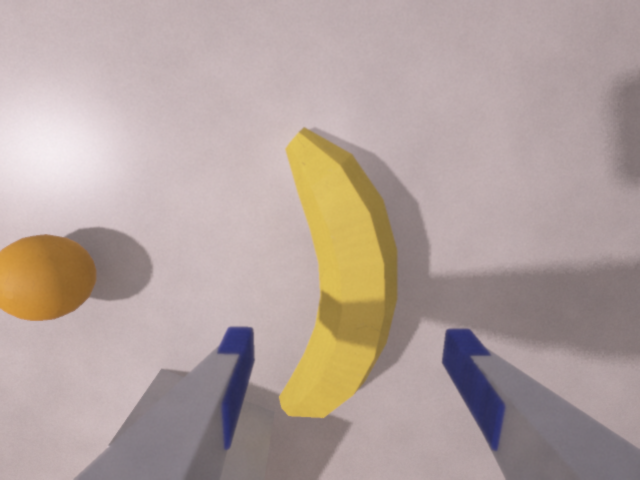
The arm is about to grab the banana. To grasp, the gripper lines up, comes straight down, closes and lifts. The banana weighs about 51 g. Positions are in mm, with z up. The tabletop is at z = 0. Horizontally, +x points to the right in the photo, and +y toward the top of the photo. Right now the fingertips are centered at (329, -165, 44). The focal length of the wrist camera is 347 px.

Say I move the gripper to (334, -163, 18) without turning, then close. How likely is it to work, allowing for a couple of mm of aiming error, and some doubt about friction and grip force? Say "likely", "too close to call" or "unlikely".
too close to call

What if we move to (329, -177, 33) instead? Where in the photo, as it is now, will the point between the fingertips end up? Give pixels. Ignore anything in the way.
(345, 360)
